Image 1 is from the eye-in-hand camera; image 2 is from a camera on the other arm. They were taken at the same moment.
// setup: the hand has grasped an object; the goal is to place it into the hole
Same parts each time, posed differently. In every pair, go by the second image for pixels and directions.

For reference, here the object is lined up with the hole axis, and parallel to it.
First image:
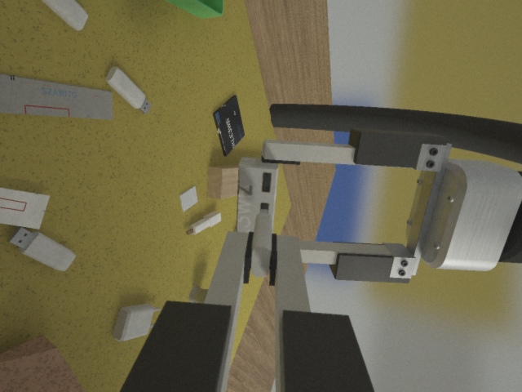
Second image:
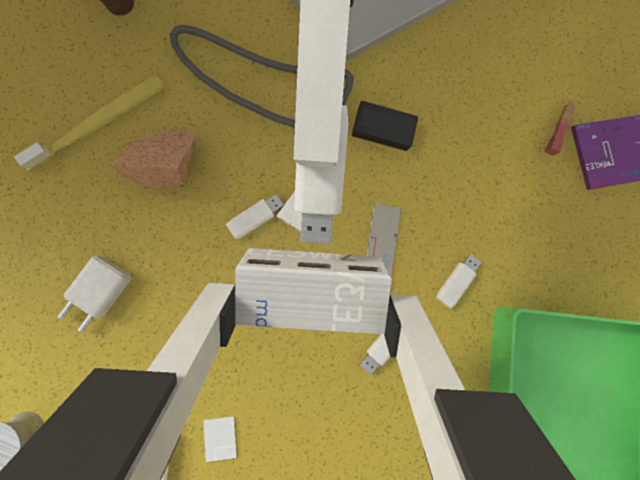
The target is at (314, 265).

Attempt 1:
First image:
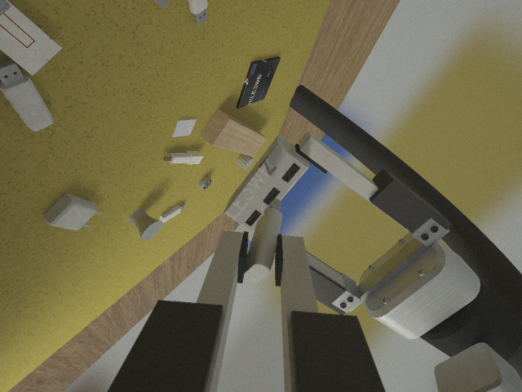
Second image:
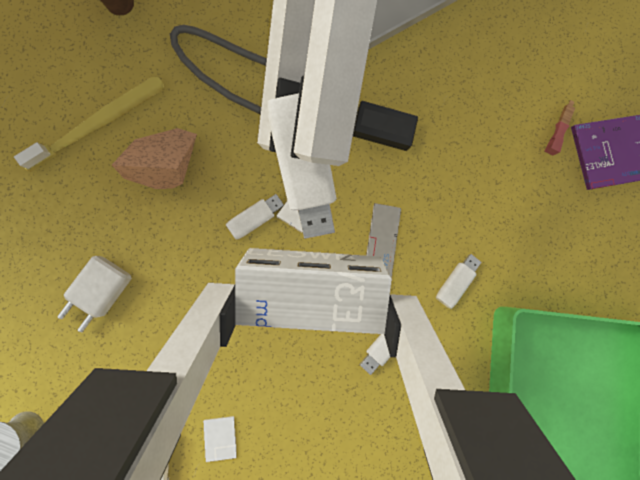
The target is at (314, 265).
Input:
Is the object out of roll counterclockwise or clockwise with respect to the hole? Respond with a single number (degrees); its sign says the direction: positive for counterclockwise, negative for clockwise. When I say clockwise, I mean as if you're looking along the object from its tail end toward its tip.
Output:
1.5
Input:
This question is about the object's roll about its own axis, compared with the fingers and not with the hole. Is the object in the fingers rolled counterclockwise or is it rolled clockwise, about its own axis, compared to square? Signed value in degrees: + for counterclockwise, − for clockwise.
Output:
-29.6
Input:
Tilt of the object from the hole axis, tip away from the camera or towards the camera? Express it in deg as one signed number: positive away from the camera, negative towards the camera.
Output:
4.1
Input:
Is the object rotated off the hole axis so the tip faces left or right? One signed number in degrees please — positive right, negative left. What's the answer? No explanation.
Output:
15.1
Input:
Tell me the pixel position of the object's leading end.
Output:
(319, 234)
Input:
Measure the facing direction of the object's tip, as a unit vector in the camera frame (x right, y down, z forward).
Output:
[0.20, 0.92, 0.33]
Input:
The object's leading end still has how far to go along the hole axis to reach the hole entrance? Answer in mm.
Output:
13.5 mm

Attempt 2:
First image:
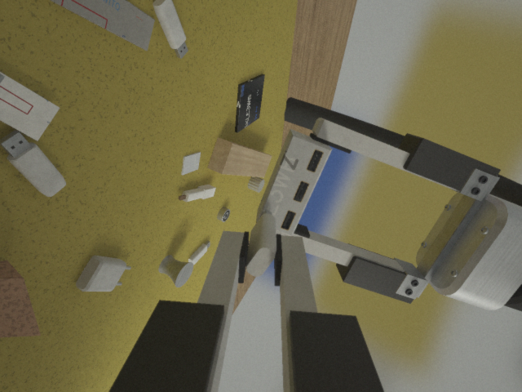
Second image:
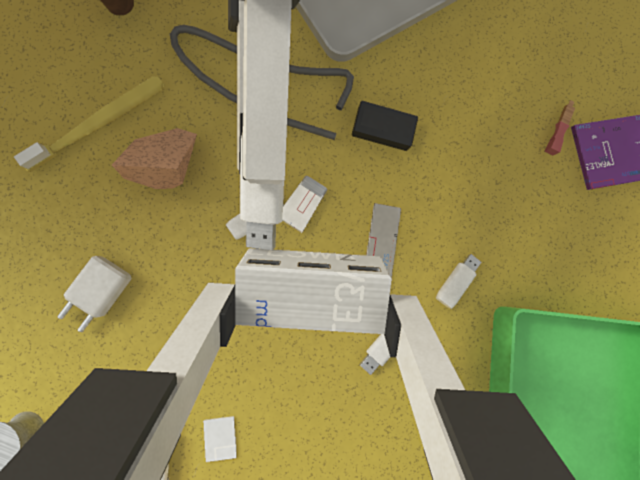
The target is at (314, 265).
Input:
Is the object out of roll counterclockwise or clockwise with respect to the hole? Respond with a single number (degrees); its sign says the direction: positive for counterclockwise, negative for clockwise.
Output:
-12.0
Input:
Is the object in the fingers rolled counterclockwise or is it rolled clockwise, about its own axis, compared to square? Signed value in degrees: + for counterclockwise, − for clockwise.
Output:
-28.9
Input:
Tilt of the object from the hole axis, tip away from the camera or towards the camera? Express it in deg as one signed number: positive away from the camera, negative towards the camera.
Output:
0.0
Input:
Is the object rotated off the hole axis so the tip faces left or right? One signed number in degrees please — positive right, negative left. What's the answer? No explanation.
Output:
0.0
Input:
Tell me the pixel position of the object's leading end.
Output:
(260, 247)
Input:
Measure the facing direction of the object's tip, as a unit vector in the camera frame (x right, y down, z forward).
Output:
[-0.07, 0.96, 0.27]
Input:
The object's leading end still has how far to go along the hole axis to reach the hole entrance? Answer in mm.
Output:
1.4 mm

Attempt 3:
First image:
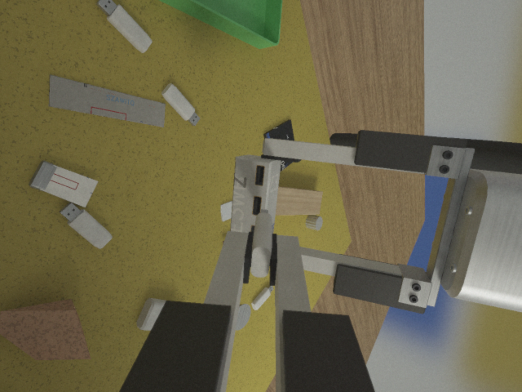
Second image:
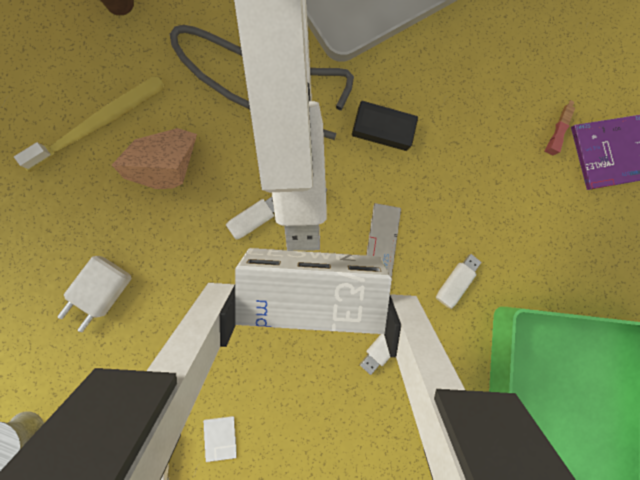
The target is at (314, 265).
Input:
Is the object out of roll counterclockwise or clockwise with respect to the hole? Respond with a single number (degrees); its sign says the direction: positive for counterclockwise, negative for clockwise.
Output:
-1.0
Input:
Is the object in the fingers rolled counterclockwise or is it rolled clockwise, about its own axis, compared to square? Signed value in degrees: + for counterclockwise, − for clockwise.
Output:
-1.4
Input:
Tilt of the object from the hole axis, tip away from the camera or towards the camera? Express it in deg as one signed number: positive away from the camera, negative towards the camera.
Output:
16.9
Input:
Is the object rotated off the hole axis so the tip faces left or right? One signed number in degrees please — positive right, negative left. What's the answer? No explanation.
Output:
6.4
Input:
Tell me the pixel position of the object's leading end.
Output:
(303, 247)
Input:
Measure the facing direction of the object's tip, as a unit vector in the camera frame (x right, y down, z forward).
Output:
[0.05, 0.84, 0.54]
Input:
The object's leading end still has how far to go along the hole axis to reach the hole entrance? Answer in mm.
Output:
9.9 mm

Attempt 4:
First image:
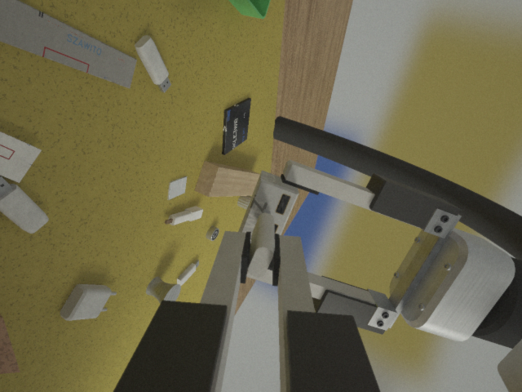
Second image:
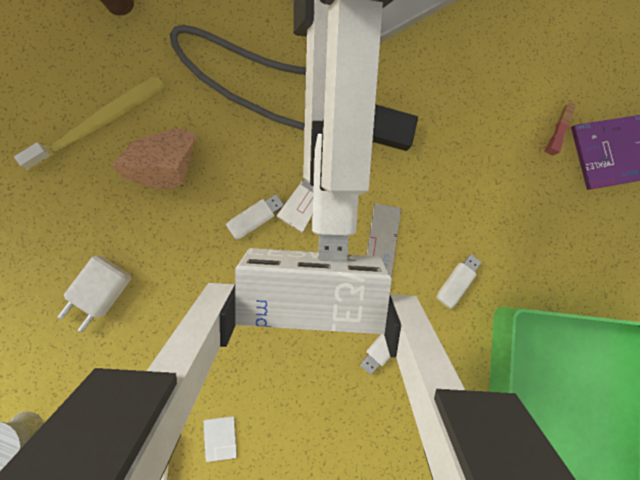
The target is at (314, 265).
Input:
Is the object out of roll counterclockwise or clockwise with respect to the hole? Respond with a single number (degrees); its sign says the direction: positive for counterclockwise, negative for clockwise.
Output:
-0.9
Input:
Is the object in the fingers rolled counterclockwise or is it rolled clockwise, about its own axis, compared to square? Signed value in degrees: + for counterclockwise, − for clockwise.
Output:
-17.6
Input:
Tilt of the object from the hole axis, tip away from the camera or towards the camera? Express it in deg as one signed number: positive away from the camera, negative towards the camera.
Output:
0.0
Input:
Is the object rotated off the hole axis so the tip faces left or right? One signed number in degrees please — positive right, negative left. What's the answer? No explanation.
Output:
1.5
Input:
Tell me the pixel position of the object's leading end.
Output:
(332, 259)
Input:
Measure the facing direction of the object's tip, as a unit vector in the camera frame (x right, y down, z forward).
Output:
[-0.04, 0.96, 0.27]
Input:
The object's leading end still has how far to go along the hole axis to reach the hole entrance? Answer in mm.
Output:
0.3 mm

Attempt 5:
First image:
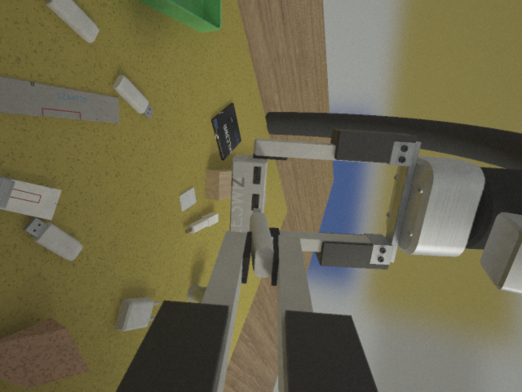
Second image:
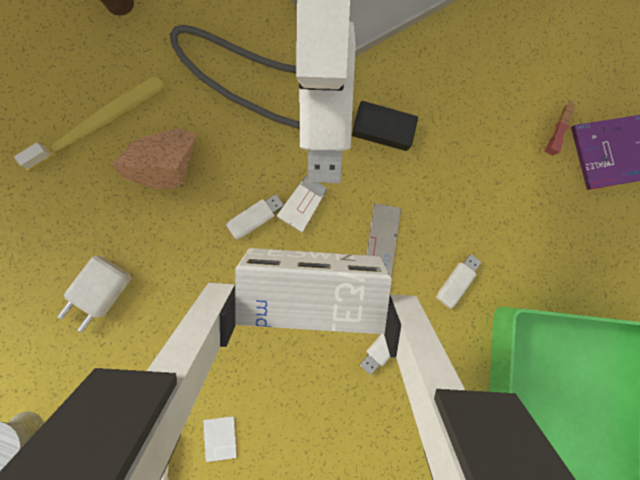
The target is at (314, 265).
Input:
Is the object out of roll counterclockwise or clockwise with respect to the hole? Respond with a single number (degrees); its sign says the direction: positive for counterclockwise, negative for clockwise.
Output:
0.0
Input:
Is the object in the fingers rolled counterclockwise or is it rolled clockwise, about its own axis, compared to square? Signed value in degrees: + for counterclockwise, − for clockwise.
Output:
-0.2
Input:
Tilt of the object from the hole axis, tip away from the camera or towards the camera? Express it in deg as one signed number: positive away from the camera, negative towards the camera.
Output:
7.1
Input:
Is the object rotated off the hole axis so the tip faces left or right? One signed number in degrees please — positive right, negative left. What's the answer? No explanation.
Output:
2.6
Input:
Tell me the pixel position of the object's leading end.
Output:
(324, 181)
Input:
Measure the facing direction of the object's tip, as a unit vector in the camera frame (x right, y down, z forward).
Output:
[-0.02, 0.92, 0.39]
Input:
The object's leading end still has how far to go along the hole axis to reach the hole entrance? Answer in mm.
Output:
33.8 mm
